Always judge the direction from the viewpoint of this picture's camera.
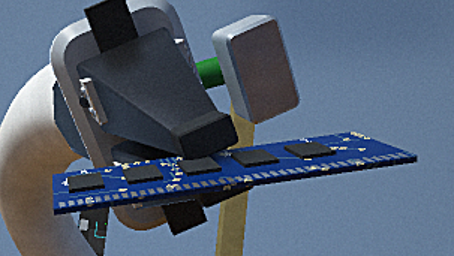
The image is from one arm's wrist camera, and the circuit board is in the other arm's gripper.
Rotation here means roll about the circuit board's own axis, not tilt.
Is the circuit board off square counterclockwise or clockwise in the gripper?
Clockwise
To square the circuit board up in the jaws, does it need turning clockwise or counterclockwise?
Counterclockwise
